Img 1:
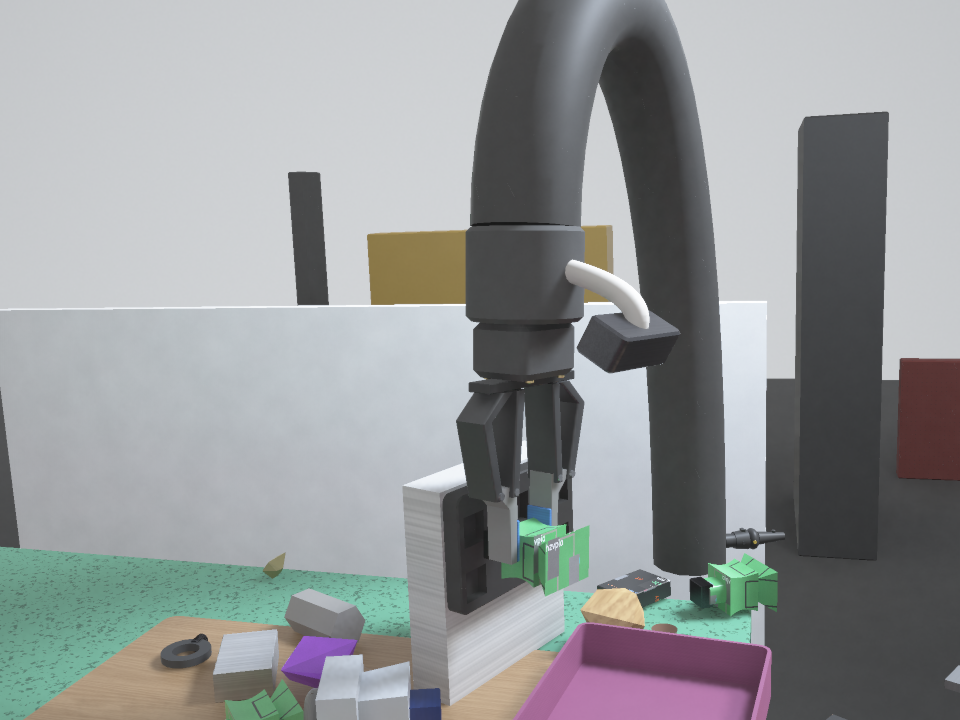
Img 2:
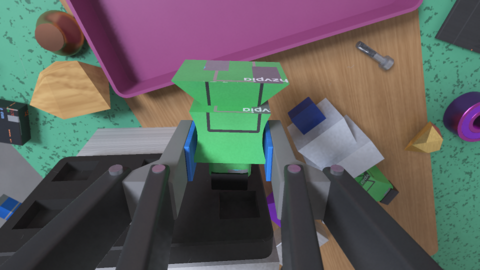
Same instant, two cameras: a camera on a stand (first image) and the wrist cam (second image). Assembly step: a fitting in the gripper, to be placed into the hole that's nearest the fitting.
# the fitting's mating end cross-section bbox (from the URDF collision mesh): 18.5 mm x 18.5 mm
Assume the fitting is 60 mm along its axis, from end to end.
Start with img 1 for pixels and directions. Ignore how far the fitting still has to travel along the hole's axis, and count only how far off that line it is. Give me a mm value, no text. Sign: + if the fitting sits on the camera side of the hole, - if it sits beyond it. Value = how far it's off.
-6.8
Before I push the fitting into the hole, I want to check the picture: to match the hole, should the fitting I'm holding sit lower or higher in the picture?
higher
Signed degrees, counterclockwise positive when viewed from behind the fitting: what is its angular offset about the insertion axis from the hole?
-4
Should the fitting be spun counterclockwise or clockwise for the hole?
Counterclockwise
